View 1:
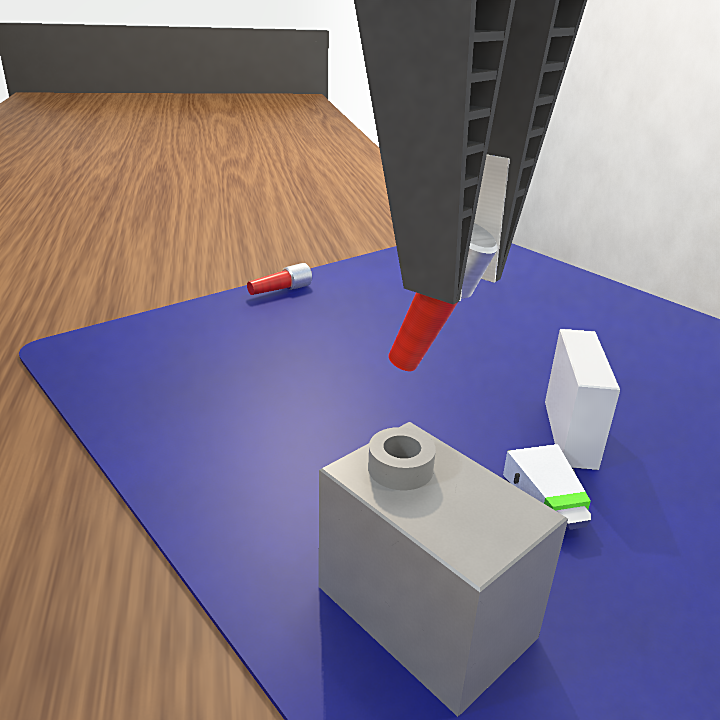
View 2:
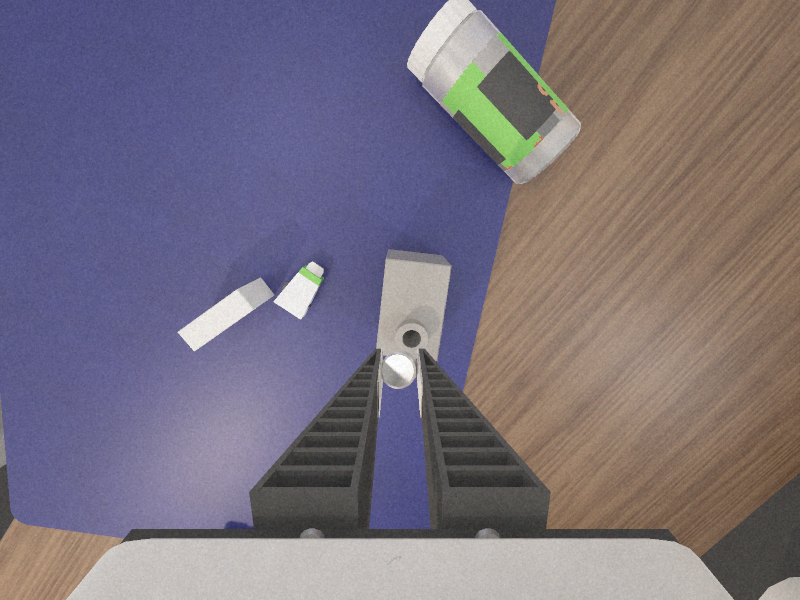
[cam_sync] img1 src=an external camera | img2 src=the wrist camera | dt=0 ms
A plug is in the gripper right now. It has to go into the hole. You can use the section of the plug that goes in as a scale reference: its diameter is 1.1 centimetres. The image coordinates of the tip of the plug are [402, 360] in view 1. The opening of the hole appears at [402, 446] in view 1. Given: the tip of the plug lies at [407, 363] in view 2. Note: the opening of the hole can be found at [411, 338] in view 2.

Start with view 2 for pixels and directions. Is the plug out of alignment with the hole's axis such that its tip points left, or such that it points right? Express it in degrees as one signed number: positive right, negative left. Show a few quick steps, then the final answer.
Tip at [407, 363]
30 mm back along its center line: [401, 368]
If it were straight, that would be at [409, 389]
The difference has a component of 6.2 px left
At about 2.17 px/mm, that's 6.2 / 2.17 = 2.9 mm
Its rear end leans asin(2.9 / 30) = 6° that way, so its tip points right
Answer: +6
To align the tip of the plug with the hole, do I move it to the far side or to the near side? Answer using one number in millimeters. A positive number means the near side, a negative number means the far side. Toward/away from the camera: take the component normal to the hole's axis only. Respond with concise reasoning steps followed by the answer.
View 2: tip at [407, 363], hole at [411, 338]
View 1: tip at [402, 360], hole at [402, 446]
Let g be the gap along the axis, d the offset away from view 2's camera, and s the offset to the right in view 2
s ≈ -3.2 mm
In view 2 it looks 12.9 mm out along the axis: 0.34 g + 0.94 d + 0.02 s = 12.9
In view 1 it looks 24.3 mm out along the axis: 0.8 g + 0.31 d - 0.51 s = 24.3
Solving: g = 26.7 mm, d = 4.1 mm
Answer: +4.1
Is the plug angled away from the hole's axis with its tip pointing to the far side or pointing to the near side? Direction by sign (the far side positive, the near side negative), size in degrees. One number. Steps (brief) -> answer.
Tip at [407, 363]
30 mm back along its center line: [401, 368]
If it were straight, that would be at [409, 389]
The difference has a component of 20.4 px to the near side
At about 2.0 px/mm, that's 20.4 / 2.0 = 10.2 mm
Its rear end leans asin(10.2 / 30) = 20° that way, so its tip points to the far side
Answer: +20
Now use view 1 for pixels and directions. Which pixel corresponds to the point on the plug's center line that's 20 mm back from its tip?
[432, 305]
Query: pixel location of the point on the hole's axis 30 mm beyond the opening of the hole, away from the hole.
[409, 359]
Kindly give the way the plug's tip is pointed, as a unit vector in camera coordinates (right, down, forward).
[-0.36, 0.74, 0.57]
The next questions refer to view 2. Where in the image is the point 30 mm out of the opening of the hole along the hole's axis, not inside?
[413, 358]
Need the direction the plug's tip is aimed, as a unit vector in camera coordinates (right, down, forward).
[0.12, 0.10, 0.99]
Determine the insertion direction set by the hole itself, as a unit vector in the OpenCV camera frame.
[0.00, -0.24, 0.97]
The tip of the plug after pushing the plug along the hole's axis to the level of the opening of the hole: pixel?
[406, 345]
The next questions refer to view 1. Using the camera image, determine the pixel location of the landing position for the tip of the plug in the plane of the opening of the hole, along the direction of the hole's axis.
[396, 436]
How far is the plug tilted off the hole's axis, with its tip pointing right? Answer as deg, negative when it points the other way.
-20
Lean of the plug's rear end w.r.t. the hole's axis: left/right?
Right
